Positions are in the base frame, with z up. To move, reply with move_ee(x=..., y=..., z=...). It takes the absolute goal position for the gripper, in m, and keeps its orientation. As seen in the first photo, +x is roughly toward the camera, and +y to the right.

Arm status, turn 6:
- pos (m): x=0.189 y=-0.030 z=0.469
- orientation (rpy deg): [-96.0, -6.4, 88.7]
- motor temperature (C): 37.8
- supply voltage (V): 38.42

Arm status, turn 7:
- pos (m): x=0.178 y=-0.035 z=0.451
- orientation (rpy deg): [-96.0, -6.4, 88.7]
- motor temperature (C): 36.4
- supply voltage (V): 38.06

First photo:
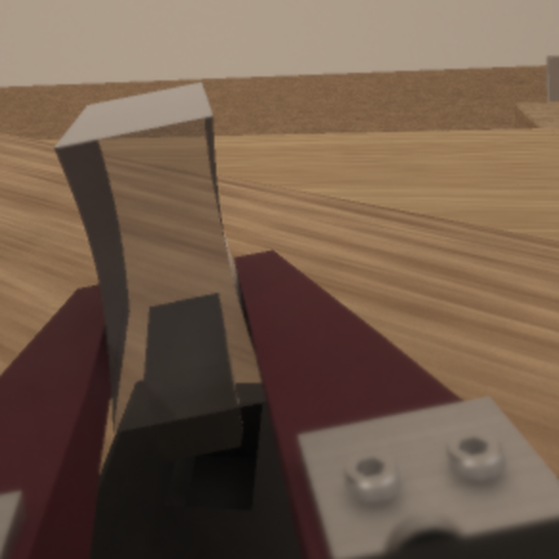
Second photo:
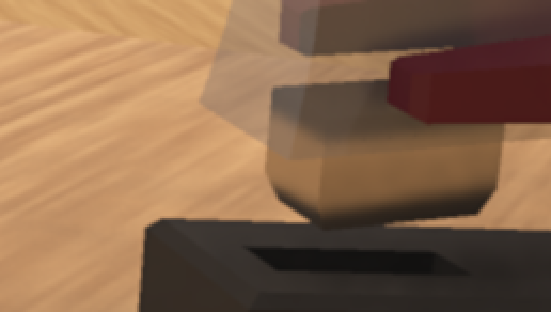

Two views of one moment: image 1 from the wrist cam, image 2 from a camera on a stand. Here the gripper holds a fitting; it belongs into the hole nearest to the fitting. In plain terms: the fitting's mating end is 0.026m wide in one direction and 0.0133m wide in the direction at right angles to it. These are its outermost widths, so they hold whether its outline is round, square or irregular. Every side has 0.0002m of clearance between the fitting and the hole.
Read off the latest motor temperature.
36.4 C
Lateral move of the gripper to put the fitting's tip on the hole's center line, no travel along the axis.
move_ee(x=0.177, y=-0.033, z=0.451)
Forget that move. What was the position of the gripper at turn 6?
x=0.189 y=-0.030 z=0.469
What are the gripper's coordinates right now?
x=0.178 y=-0.035 z=0.451
